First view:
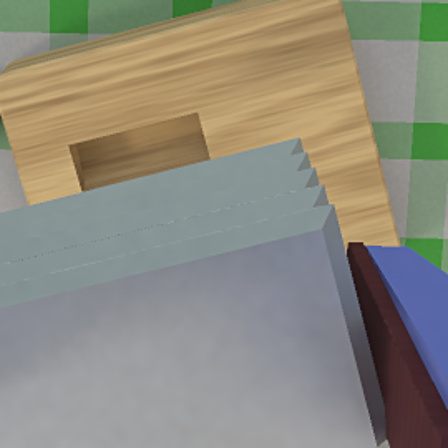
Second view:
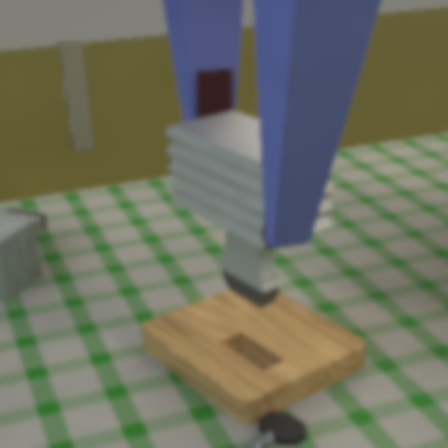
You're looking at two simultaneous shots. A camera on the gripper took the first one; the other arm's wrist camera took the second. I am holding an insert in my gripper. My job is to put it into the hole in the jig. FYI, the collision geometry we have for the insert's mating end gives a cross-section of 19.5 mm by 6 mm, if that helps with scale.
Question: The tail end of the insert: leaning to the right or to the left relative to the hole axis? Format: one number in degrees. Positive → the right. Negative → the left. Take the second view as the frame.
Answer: 0.0

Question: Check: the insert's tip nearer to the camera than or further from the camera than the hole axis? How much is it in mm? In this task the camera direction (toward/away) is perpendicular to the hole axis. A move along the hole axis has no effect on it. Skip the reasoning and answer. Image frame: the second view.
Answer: 0 mm

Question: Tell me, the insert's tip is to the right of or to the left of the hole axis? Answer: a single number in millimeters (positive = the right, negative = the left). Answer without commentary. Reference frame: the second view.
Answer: 0

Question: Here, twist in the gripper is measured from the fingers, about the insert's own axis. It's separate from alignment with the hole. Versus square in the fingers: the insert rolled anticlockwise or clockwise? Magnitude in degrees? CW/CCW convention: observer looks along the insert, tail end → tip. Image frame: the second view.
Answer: 15.7 degrees anticlockwise
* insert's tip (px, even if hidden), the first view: (139, 196)
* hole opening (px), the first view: (139, 153)
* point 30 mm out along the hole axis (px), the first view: (136, 224)
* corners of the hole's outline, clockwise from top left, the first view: (68, 145), (197, 112), (210, 161), (82, 193)
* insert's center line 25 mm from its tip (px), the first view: (136, 272)
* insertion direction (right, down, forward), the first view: [0.02, -0.16, 0.99]
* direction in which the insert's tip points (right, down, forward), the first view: [0.02, -0.16, 0.99]
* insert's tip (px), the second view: (250, 296)
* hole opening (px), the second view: (252, 350)
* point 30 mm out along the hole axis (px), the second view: (250, 265)
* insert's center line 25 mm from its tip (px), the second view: (248, 219)
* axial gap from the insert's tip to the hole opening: 20 mm
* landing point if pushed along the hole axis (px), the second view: (251, 350)
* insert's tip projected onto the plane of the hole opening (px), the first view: (140, 153)
